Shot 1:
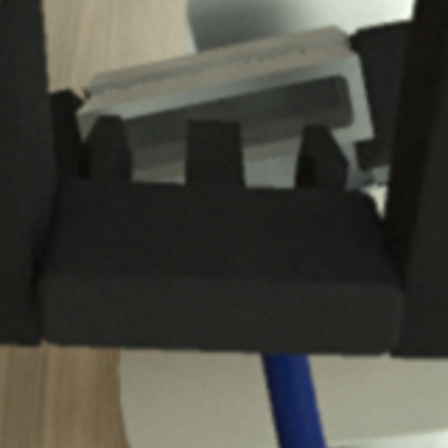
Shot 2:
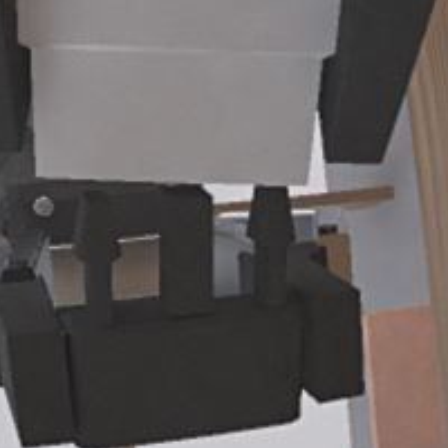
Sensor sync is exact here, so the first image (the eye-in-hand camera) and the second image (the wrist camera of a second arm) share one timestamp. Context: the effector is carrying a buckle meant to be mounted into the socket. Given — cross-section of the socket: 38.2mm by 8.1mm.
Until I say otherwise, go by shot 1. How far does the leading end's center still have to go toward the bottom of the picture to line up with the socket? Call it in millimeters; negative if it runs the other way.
-1.7
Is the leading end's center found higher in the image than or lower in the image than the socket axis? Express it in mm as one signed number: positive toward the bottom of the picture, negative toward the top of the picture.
1.7
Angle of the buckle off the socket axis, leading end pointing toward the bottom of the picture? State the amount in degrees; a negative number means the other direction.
-17
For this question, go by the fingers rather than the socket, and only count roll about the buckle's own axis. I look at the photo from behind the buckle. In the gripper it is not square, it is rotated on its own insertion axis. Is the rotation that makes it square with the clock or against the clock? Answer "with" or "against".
against
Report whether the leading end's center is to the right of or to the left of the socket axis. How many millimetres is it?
Left, 2.0 mm
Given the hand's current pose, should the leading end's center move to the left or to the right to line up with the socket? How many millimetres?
Right, 2.0 mm
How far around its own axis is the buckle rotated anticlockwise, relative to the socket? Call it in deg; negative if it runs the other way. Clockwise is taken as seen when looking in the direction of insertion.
-15
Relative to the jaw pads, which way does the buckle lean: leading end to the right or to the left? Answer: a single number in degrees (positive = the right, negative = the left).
-3
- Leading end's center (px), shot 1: (212, 141)
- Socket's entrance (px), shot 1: (225, 125)
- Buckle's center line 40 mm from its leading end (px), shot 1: (220, 299)
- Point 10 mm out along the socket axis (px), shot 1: (226, 135)
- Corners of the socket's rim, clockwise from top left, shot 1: (94, 125), (346, 72), (356, 125), (106, 177)
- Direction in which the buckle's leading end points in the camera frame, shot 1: [-0.05, -0.51, 0.86]
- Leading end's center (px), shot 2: (185, 189)
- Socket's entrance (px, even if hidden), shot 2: (172, 162)
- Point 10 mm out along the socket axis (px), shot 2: (171, 213)
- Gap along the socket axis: 4.4 mm
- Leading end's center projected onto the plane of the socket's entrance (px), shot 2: (186, 166)
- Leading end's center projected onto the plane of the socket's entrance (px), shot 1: (212, 136)
